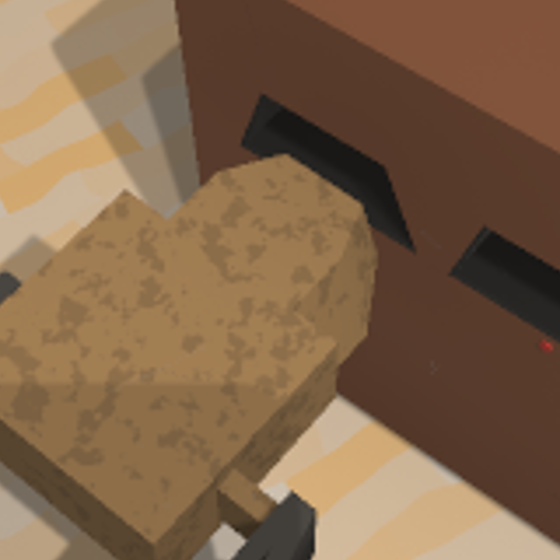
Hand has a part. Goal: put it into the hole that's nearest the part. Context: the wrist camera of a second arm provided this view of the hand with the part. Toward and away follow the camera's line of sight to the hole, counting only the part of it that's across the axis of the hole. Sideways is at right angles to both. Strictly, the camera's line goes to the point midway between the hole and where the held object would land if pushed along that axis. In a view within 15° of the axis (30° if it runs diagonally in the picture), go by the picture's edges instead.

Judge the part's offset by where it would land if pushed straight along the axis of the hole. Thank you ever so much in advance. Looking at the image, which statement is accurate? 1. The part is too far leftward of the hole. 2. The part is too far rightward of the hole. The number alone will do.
2
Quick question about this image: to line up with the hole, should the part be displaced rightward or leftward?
It should be displaced leftward.
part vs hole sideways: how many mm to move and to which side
3.5 mm, left
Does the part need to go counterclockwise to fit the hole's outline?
Yes
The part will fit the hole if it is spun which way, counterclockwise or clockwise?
counterclockwise
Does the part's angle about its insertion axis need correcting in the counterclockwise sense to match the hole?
Yes.
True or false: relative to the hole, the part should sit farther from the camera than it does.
True
